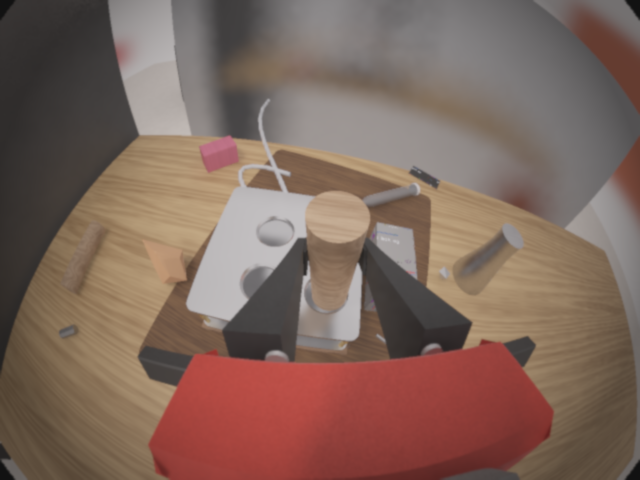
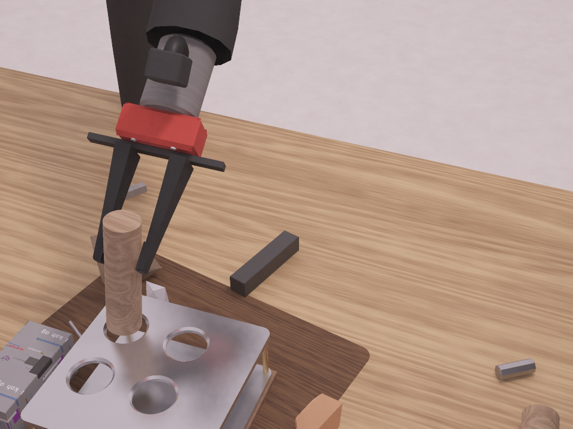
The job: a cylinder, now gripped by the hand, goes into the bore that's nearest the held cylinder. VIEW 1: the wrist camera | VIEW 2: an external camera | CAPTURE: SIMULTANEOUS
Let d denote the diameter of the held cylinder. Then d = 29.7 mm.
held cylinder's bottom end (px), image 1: [329, 294]
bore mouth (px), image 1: [326, 292]
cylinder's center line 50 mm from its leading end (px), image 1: [332, 269]
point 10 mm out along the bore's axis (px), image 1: [327, 288]
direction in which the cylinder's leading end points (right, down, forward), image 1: [0.00, 0.53, 0.85]
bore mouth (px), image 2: [126, 326]
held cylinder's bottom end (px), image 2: [124, 323]
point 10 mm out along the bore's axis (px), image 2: [124, 318]
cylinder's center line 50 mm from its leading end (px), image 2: [123, 278]
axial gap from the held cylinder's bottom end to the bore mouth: 2.0 mm
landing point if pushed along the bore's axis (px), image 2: [124, 325]
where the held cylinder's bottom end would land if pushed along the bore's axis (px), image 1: [329, 294]
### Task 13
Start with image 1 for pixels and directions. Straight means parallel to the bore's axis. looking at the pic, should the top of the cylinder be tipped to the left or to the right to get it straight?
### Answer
right
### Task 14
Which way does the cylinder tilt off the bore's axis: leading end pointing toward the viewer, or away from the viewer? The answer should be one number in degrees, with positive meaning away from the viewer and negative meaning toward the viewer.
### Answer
5
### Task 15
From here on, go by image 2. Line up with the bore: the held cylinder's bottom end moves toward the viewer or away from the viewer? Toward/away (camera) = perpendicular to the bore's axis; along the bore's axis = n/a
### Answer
toward
